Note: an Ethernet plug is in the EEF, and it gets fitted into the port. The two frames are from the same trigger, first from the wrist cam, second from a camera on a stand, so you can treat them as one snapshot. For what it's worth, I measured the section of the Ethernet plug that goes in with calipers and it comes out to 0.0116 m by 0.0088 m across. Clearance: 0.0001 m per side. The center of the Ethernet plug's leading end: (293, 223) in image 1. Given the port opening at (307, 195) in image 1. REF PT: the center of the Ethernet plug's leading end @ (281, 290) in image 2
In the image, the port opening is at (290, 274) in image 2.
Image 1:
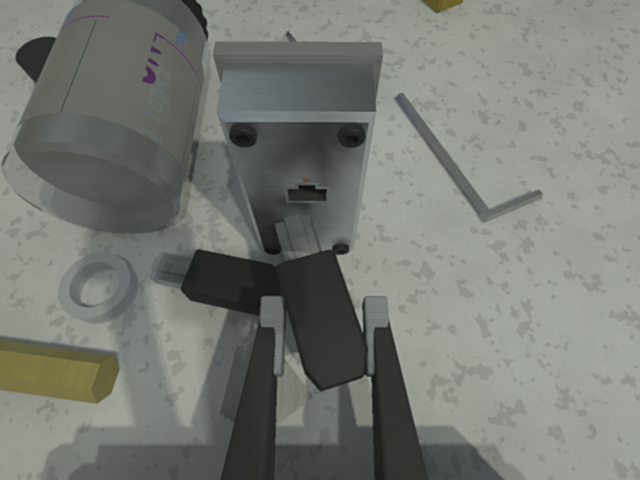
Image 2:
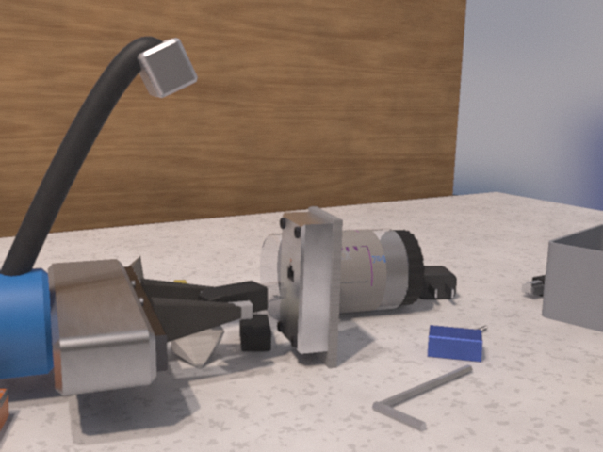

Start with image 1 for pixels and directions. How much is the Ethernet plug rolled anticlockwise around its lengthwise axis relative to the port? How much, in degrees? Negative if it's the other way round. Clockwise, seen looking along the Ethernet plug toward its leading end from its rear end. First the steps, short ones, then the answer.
Across its leading end, its midline runs from (275, 228) to (310, 219)
Matched to the port, that would run from (275, 228) to (310, 219)
So it's rolled about 0°
Answer: 0
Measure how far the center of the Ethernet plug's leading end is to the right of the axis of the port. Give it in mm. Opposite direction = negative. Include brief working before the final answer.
Leading end at (293, 223), port at (307, 195)
Gap along the axis ≈ 3.9 mm
Pushed straight in, it lands at (293, 213)
Its miss has a component of 13.3 px to the left
Scale that way ≈ 3.13 px/mm
Offset = 13.3 / 3.13 = 4.2 mm
Answer: -4.2
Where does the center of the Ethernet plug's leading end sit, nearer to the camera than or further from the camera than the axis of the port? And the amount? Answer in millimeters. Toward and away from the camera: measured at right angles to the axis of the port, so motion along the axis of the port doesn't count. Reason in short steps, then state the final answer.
Image 1: leading end at (293, 223), port at (307, 195)
Image 2: leading end at (281, 290), port at (290, 274)
Let g be the gap along the axis, d the offset away from image 1's camera, and s the offset to the right in image 1
s ≈ -4.2 mm
In image 1 it looks 9.4 mm out along the axis: 0.84 g + 0.55 d + 0.01 s = 9.4
In image 2 it looks 9.1 mm across the axis (down is positive): 0.94 d + 0.34 s = 9.1
Solving: g = 3.9 mm, d = 11.2 mm
Answer: further, 11.2 mm
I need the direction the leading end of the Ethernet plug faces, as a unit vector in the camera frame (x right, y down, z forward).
[-0.29, -0.86, 0.41]
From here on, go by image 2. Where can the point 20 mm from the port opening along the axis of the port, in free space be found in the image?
(257, 276)
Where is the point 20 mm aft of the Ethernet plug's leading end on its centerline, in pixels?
(252, 296)
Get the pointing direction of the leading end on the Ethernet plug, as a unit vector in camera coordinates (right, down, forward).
[0.81, -0.11, 0.58]
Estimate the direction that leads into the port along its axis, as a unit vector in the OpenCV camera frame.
[0.94, -0.04, 0.33]
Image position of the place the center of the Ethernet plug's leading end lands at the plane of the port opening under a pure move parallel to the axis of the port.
(287, 290)
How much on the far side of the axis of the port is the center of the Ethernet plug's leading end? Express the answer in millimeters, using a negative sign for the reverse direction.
7.9
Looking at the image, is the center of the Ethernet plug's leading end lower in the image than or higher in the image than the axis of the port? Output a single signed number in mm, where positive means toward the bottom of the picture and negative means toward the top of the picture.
9.0
